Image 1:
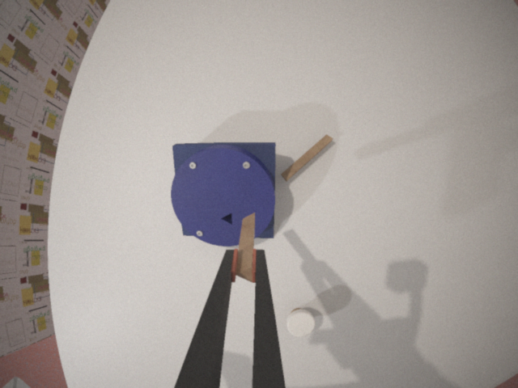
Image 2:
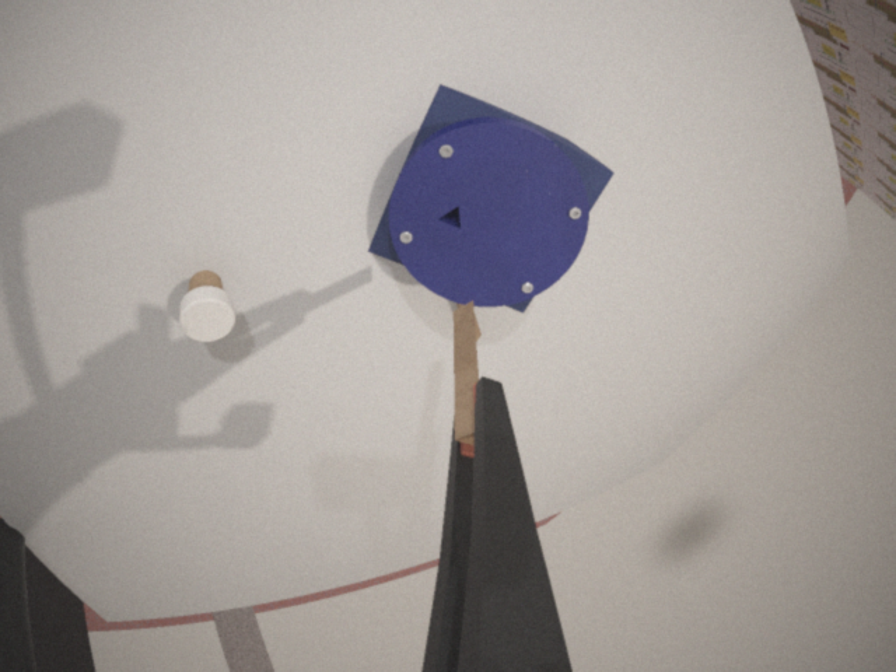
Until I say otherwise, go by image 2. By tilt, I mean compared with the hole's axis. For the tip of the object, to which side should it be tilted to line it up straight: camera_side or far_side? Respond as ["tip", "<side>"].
["tip", "far_side"]

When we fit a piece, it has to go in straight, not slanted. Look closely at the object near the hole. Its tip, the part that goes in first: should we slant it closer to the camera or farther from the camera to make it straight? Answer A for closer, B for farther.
B

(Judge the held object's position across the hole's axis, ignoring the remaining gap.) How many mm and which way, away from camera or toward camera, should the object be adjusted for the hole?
30.1 mm toward the camera.

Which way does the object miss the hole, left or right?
right

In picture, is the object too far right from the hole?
Yes

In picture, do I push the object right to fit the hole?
No
